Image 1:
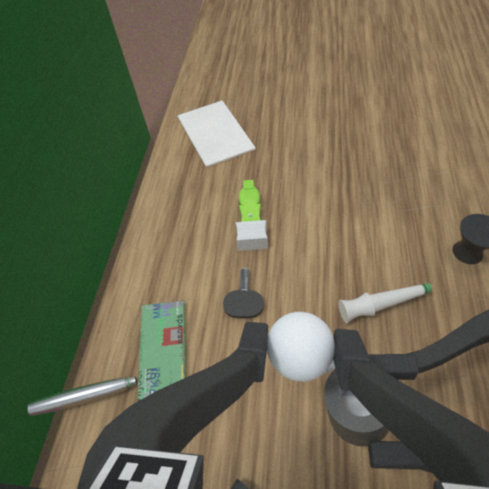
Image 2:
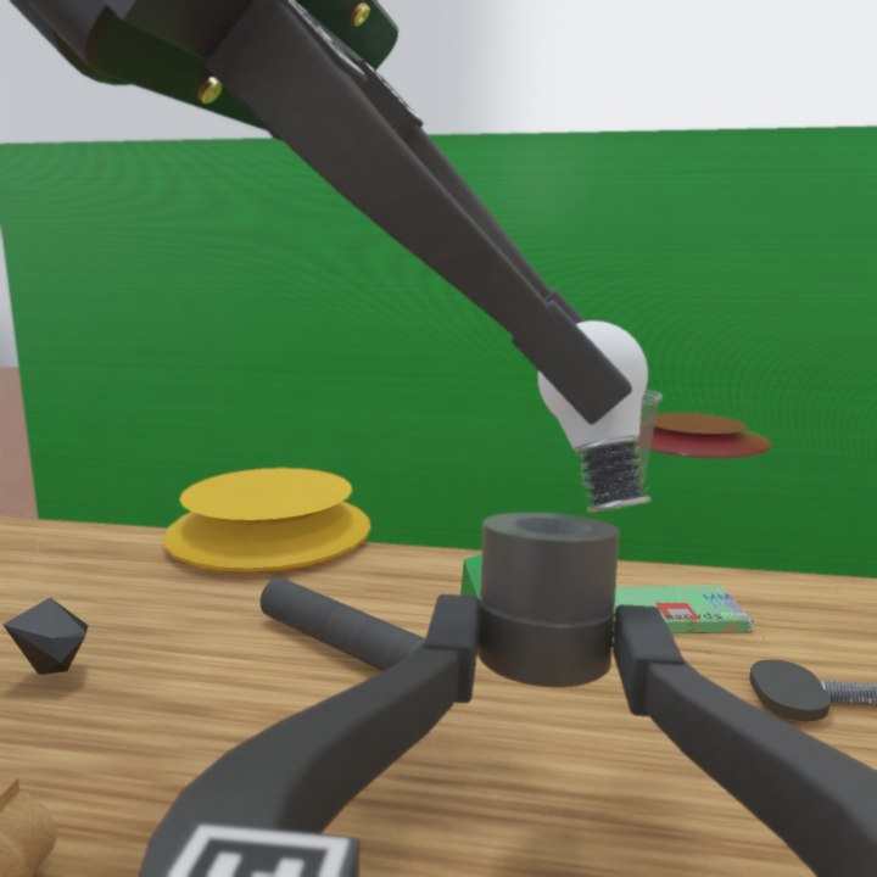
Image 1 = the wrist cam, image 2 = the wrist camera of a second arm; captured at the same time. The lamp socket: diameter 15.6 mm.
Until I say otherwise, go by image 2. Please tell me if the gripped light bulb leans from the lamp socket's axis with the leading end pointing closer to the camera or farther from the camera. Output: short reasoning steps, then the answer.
If it were straight, the gripped light bulb would be seen about 80° from end-on
It's seen about 91° from end-on
Its back end leans 91 - 80 = 11° farther from the camera, so its leading end points closer to the camera
So: closer
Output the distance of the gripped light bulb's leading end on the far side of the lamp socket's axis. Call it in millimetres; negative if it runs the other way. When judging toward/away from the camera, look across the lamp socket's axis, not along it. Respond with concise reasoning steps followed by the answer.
Image 2: leading end at (619, 506), lamp socket at (550, 525)
Image 1: leading end at (322, 355), lamp socket at (359, 394)
Let g be the gap along the axis, d the offset away from image 2's camera, and s the offset to the right in image 2
s ≈ 13.6 mm
In image 2 it looks 5.0 mm out along the axis: 0.98 g + 0.2 d - 0.01 s = 5.0
In image 1 it looks -14.2 mm across the axis (right is positive): -1.0 d = -14.2
Solving: g = 2.3 mm, d = 14.2 mm
So: 14.2
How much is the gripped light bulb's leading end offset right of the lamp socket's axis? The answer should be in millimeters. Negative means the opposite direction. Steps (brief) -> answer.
Leading end at (619, 506), lamp socket at (550, 525)
Gap along the axis ≈ 2.3 mm
Pushed straight in, it lands at (618, 517)
Its miss has a component of 67.6 px right
Scale that way ≈ 4.97 px/mm
Offset = 67.6 / 4.97 = 13.6 mm
So: 13.6
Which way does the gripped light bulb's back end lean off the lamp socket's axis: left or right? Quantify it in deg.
left, 15°
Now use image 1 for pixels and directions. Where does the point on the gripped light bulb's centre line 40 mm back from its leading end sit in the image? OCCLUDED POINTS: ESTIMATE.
(289, 341)
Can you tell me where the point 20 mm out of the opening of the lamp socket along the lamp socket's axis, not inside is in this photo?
(359, 377)
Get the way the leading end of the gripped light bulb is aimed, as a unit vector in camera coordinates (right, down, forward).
[0.43, 0.34, 0.84]
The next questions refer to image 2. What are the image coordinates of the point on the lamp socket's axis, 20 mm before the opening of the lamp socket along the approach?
(555, 424)
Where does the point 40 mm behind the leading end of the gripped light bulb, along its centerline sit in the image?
(581, 327)
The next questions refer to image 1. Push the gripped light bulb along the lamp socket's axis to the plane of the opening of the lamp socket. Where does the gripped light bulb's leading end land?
(323, 357)
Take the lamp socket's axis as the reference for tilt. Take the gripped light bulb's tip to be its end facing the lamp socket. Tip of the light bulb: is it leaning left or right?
Right.
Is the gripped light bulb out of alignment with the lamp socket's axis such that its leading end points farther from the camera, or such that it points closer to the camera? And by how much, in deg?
farther, 13°
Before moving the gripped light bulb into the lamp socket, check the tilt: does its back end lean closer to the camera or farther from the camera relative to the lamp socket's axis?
closer
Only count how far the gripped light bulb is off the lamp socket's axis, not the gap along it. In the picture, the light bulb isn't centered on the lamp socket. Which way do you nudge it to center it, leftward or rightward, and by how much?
Rightward, 12.3 mm
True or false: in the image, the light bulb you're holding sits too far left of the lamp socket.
True
